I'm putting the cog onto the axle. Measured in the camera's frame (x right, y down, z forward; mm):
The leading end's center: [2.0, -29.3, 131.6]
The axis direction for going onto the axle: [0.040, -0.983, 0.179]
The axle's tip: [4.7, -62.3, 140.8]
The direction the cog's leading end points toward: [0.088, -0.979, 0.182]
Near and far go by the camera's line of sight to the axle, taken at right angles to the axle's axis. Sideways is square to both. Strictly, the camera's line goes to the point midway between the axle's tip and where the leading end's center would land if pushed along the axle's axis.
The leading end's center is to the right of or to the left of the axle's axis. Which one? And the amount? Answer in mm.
1.3 mm left
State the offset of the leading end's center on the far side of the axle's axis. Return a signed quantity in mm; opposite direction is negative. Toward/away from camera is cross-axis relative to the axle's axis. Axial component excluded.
-3.1
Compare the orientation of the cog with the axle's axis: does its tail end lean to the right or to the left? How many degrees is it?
3° left
